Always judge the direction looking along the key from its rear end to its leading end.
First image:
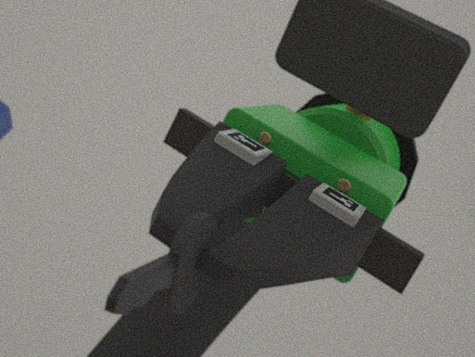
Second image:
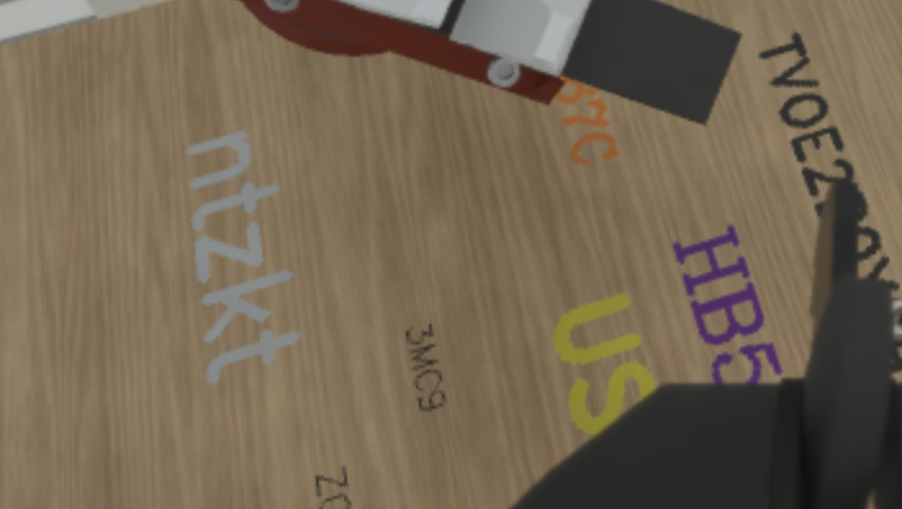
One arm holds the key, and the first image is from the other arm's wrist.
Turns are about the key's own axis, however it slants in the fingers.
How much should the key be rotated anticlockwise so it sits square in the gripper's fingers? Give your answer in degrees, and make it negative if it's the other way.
15

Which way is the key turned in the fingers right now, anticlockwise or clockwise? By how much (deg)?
clockwise, 15°
